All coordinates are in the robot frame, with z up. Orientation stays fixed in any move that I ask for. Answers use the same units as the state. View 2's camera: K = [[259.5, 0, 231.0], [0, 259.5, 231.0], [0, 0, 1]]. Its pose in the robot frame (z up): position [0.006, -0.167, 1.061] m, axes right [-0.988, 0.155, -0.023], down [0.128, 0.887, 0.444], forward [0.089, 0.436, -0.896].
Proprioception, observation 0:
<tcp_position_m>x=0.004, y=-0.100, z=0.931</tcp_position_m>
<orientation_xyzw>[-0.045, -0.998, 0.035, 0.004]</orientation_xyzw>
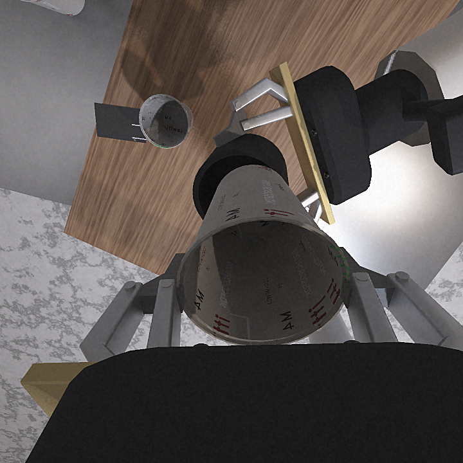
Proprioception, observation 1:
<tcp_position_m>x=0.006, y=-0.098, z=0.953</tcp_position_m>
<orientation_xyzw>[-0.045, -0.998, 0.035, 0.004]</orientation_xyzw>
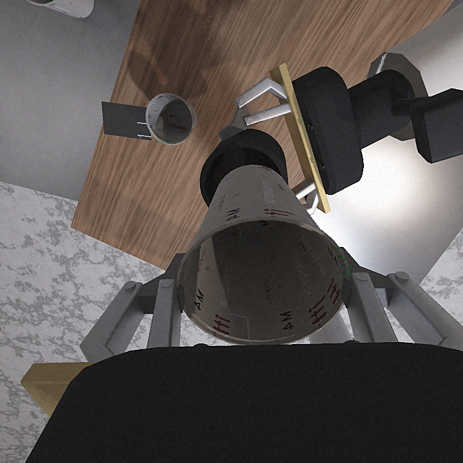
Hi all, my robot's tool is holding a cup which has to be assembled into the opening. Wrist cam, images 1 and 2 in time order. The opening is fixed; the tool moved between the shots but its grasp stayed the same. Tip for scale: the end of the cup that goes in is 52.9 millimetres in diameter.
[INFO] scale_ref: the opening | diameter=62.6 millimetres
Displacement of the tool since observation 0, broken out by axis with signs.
x=0.002, y=0.002, z=0.022

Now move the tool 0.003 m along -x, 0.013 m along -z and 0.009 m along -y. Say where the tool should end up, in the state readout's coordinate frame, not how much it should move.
x=0.003, y=-0.107, z=0.940
